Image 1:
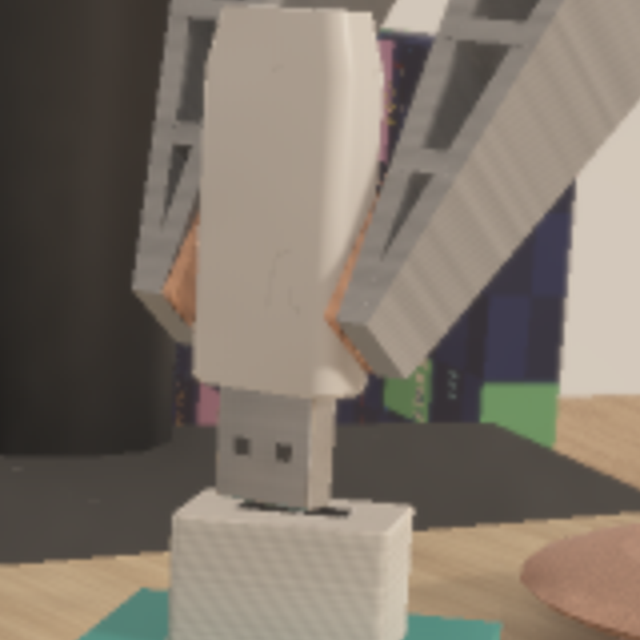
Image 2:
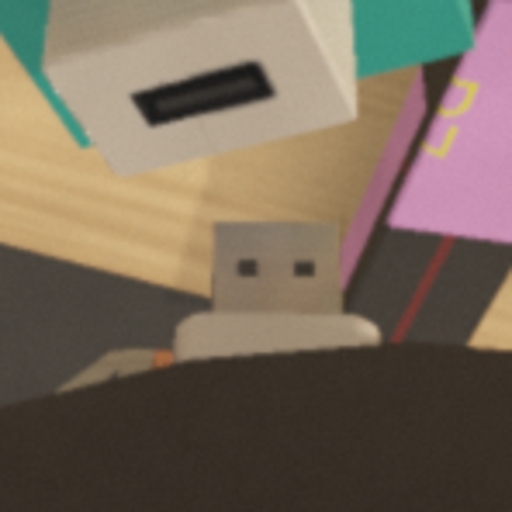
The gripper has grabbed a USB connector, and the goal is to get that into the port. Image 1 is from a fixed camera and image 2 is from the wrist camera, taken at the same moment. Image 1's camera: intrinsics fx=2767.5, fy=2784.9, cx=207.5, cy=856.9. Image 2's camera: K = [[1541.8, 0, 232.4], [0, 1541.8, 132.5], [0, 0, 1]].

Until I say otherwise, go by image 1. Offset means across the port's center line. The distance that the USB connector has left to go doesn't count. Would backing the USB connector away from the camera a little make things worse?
No
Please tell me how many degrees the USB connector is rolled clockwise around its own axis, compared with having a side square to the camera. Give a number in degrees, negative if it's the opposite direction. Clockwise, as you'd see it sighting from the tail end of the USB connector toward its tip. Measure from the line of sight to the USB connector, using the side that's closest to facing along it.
34
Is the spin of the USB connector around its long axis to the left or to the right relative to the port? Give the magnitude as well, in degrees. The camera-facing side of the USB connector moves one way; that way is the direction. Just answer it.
left, 22°
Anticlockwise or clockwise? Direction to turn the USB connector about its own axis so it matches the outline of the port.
anticlockwise
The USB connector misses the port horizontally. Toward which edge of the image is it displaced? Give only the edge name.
left
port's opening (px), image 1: [294, 509]
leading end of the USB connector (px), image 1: [272, 500]
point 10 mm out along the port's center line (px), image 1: [299, 420]
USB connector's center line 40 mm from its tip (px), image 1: [291, 109]
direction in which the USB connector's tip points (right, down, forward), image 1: [-0.04, 0.95, 0.31]
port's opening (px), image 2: [201, 94]
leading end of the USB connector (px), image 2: [275, 234]
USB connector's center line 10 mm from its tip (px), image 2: [276, 320]
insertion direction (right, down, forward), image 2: [0.01, -0.75, 0.66]
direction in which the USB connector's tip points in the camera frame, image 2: [0.01, -0.75, 0.66]
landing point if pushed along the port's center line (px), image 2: [274, 201]
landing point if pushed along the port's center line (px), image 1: [270, 538]
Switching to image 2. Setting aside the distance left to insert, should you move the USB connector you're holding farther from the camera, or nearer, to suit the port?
Nearer
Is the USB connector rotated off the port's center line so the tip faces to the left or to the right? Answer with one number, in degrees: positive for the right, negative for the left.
0
